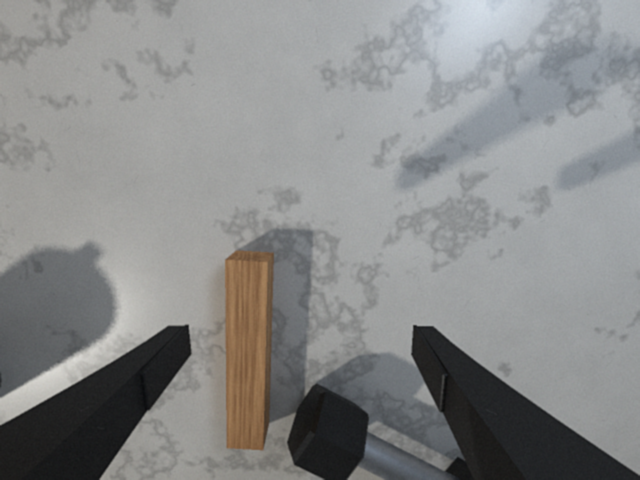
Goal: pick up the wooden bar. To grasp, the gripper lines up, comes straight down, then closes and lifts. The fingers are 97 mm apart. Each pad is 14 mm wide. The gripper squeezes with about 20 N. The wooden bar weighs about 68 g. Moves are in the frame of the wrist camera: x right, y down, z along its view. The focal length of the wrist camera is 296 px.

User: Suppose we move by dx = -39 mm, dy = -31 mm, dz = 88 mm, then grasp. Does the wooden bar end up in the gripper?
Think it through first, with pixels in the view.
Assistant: Open fingertips: (190, 256) and (322, 256)
Their height above the table: 6 mm
Way in: clear.
The fingers overlap it by 20 mm from their tips.
Width at the pads: 28 mm
Once gripped, the pads press on it head-on.
Weight: about 68 g
Center of mass: (249, 351), 73 mm horizontally from the middle of where it's gripped
The pads can hold that.
Answer: Yes

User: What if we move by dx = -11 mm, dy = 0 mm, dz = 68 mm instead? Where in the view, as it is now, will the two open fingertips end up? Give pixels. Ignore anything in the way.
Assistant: (219, 305) and (364, 305)

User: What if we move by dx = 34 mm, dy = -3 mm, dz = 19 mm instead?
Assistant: (274, 321) and (468, 322)
